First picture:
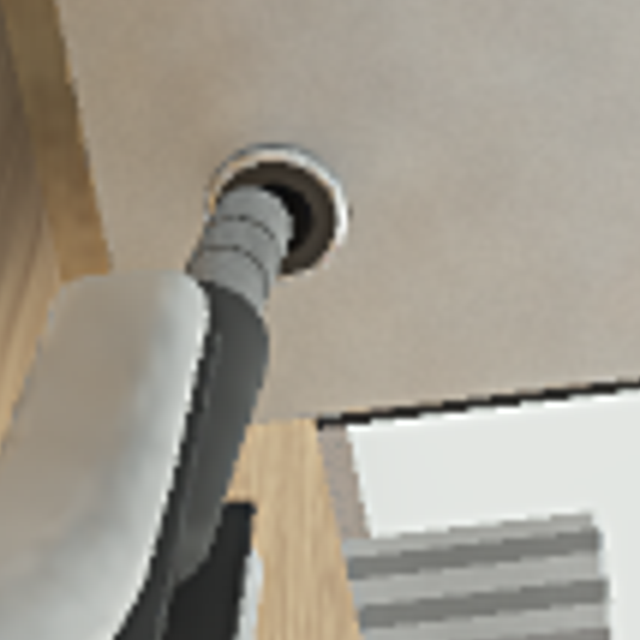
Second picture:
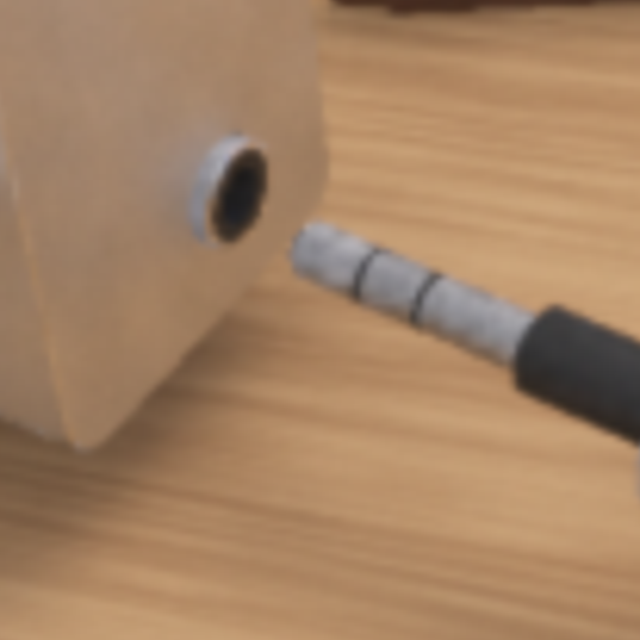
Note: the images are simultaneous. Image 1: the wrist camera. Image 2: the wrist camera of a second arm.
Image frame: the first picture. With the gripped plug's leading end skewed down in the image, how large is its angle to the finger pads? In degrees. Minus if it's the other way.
10
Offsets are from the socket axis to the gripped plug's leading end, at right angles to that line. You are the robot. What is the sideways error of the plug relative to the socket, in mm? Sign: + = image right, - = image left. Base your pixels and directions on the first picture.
-2 mm
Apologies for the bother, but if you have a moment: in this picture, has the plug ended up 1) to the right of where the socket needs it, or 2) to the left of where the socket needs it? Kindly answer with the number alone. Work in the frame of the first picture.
2
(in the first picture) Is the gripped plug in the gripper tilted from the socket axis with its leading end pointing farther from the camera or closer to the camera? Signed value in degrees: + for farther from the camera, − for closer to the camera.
5
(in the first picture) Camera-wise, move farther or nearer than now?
Farther
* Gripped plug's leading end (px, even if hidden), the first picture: [251, 223]
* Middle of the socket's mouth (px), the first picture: [274, 219]
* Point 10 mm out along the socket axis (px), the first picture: [263, 264]
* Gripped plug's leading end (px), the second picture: [303, 246]
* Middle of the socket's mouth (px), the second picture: [240, 196]
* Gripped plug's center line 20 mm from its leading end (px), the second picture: [458, 314]
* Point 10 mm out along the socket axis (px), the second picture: [319, 222]
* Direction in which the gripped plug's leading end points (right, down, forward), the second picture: [-0.77, -0.40, 0.50]
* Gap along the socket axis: 10 mm
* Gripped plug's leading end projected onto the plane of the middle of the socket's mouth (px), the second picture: [221, 218]
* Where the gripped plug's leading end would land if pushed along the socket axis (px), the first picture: [263, 178]
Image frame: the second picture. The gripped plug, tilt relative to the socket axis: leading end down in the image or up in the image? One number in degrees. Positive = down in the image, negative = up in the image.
-4
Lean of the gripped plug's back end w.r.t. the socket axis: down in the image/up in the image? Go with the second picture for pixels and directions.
Down
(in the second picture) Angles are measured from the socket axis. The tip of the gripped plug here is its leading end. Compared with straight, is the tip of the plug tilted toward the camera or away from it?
The tip is tilted 4° away from the camera.
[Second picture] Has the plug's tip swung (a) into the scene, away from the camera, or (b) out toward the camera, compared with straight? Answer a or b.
a
